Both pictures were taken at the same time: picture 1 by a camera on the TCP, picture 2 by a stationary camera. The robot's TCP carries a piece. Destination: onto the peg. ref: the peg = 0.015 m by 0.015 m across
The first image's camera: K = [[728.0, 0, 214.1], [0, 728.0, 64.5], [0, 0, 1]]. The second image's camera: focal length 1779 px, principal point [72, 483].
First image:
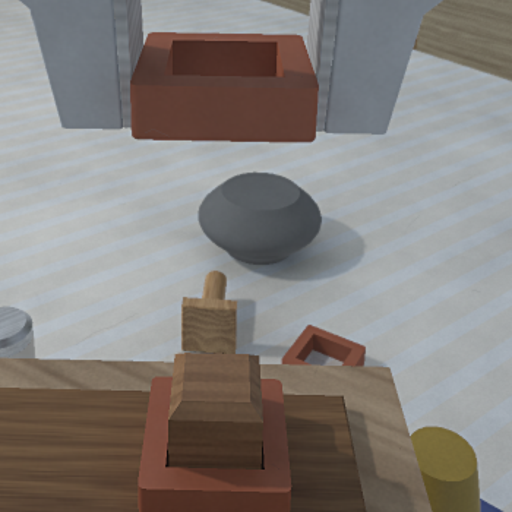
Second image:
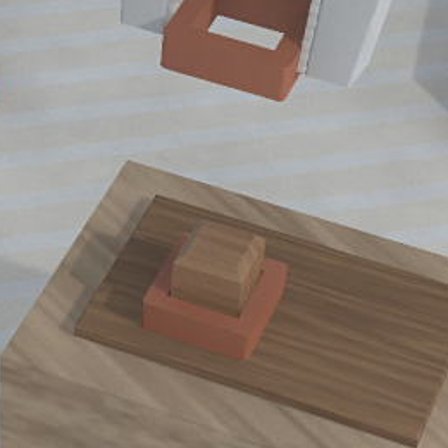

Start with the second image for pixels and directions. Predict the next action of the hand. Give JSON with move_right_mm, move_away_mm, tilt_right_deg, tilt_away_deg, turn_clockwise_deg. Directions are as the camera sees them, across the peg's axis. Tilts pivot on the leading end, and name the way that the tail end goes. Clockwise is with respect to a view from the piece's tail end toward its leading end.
{"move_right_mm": 0.4, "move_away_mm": 0.1, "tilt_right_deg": 0, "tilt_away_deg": 0, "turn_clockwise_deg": 0}
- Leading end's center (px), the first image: [223, 107]
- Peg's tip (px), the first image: [216, 376]
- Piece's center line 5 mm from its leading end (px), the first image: [224, 74]
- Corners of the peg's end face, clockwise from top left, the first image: [185, 352], [248, 354], [250, 402], [181, 400]
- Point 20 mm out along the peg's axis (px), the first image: [218, 273]
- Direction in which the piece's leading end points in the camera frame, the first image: [-0.01, 0.95, 0.32]
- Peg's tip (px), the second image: [220, 243]
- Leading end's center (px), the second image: [243, 49]
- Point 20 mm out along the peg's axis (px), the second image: [230, 167]
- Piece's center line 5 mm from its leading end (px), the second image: [245, 26]
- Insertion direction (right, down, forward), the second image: [-0.03, 0.64, 0.77]
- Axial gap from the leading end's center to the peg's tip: 48 mm
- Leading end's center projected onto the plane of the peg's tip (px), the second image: [218, 243]
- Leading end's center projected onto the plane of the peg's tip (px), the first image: [219, 375]
